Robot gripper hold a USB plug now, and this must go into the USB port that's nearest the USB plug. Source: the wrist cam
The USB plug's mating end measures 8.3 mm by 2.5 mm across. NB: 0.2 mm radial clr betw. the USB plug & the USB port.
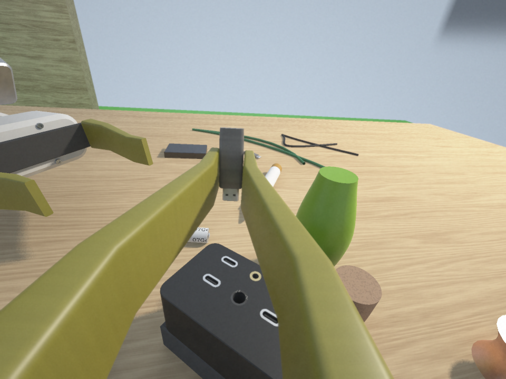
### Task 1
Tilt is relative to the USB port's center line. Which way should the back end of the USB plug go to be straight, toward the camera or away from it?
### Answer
Toward the camera, by 12°.
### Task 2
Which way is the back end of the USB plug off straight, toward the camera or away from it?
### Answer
Away from the camera, by 12°.
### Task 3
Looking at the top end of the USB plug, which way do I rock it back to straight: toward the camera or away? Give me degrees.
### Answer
Toward the camera, 12°
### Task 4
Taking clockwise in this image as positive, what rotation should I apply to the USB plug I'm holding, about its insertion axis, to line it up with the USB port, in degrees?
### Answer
+31°
